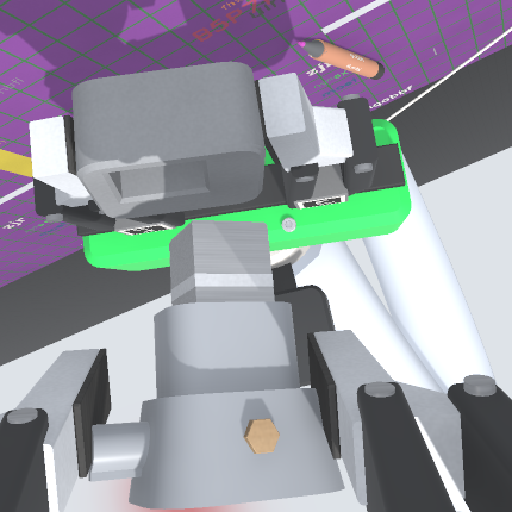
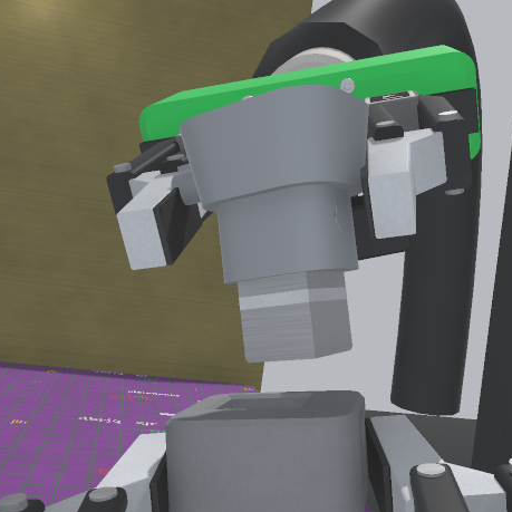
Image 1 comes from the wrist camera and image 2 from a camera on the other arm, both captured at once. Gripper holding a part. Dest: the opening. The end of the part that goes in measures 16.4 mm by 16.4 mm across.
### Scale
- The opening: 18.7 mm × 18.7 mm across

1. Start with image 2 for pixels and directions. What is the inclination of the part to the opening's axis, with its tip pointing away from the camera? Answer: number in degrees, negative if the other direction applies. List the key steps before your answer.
If it were straight, the part would be seen about 85° from end-on
It's seen about 86° from end-on
Its tail end leans 86 - 85 = 1° further from the camera, so its tip points nearer to the camera
So: -1
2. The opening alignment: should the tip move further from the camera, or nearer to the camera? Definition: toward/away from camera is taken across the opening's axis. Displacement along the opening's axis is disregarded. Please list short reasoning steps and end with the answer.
Image 2: tip at (300, 356), opening at (261, 400)
Image 1: tip at (216, 231), opening at (159, 183)
Let g be the gap along the axis, d the offset away from image 2's camera, and s the offset to the right in image 2
s ≈ 8.9 mm
In image 2 it looks 8.5 mm out along the axis: 0.99 g + 0.15 d = 8.5
In image 1 it looks 11.5 mm out along the axis: 0.95 g - 0.32 d - 0.09 s = 11.5
Solving: g = 9.9 mm, d = -8.9 mm
So: Further
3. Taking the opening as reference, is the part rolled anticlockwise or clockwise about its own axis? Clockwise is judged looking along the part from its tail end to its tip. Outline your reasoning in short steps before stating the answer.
Across its tip, its midline runs from (269, 358) to (333, 354)
Matched to the opening, that would run from (264, 360) to (337, 352)
So it's rolled about 22° clockwise
So: Clockwise
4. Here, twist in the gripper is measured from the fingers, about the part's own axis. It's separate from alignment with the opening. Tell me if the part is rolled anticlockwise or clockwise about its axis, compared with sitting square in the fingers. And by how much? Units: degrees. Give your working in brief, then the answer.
Across its tip, its midline runs from (269, 358) to (333, 354)
Square in the fingers, that would run from (264, 360) to (337, 352)
So it's rolled about 22° clockwise
So: 22° clockwise
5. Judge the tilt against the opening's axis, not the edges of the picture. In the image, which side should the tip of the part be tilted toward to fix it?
Left
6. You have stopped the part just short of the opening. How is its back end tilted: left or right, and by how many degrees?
Left, 3°
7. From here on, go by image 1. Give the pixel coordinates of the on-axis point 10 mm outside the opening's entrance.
(164, 229)
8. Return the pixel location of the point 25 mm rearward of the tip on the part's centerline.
(225, 352)
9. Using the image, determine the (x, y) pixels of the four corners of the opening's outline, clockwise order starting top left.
(107, 174), (201, 162), (206, 191), (122, 202)
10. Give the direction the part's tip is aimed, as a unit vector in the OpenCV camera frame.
[-0.07, -0.93, 0.36]
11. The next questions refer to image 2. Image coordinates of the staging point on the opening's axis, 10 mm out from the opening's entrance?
(259, 355)
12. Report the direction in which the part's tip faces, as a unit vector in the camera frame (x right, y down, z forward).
[0.11, 0.99, -0.08]
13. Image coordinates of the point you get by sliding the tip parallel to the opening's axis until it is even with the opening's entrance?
(303, 404)
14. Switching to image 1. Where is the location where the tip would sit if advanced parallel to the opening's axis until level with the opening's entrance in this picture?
(210, 187)
